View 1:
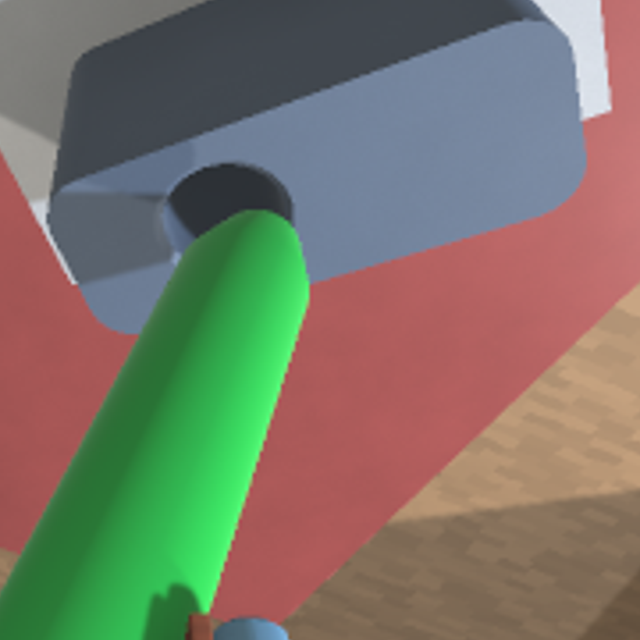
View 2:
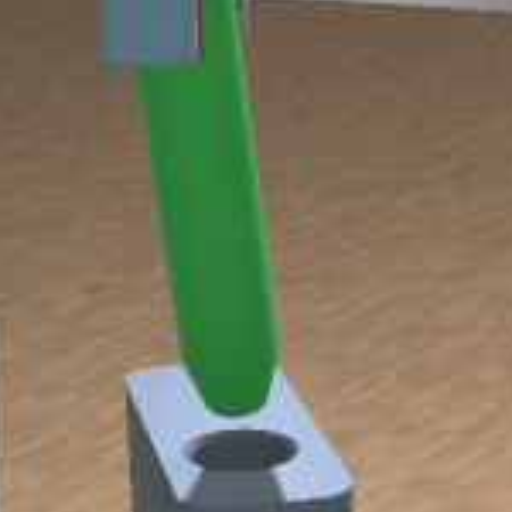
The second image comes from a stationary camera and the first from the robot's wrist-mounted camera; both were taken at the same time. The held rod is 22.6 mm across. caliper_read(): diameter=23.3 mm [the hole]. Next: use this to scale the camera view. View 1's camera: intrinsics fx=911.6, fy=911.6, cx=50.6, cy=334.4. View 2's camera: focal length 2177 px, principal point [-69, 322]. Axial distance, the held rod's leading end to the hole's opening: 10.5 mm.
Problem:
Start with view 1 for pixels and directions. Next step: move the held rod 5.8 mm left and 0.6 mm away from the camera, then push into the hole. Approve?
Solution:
No. Swing the held rod's back end 17 deg right and 5 deg away from the camera, pivoting on its tip. Then make that move, and slide it straight in.
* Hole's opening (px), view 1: [223, 222]
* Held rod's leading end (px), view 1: [258, 245]
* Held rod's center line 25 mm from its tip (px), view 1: [225, 323]
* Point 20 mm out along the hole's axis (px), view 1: [230, 283]
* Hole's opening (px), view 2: [240, 449]
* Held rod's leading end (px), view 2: [236, 398]
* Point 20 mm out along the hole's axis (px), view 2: [237, 367]
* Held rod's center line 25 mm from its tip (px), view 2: [223, 309]
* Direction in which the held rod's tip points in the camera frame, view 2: [0.19, 0.81, 0.55]
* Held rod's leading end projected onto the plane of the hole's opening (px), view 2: [238, 440]
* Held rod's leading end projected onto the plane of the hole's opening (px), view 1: [253, 214]

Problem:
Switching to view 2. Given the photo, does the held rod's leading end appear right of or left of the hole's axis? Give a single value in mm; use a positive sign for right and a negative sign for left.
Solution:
-0.5
